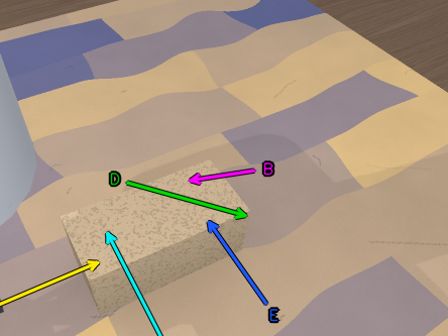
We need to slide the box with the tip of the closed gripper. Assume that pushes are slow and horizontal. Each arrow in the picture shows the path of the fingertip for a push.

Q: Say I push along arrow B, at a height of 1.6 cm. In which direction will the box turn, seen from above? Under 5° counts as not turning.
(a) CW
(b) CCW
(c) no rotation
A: b
